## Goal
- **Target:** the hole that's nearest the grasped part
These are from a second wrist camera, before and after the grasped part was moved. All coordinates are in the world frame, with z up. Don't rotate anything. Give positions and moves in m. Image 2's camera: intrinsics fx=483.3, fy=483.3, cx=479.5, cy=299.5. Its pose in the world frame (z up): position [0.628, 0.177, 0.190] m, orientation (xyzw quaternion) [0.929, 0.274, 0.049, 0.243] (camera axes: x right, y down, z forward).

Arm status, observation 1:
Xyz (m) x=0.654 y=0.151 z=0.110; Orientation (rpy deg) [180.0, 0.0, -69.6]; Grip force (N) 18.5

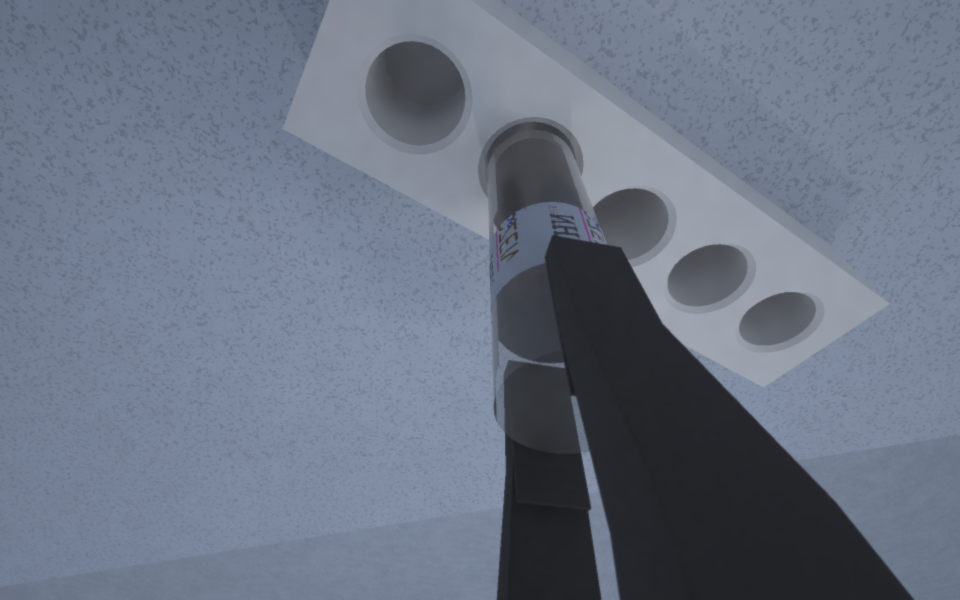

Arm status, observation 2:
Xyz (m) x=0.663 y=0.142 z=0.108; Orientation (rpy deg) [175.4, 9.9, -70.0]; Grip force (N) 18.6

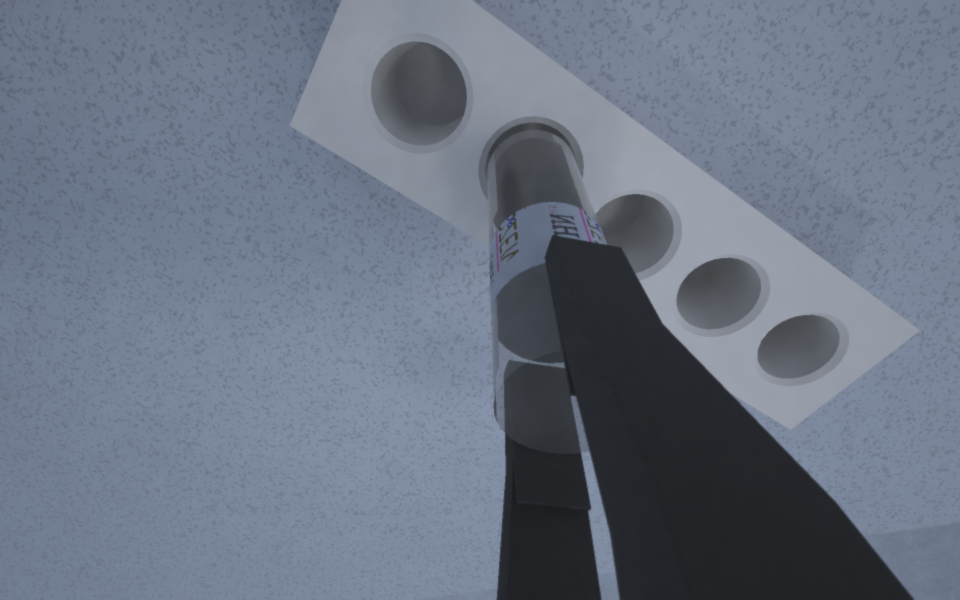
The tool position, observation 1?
x=0.654 y=0.151 z=0.110
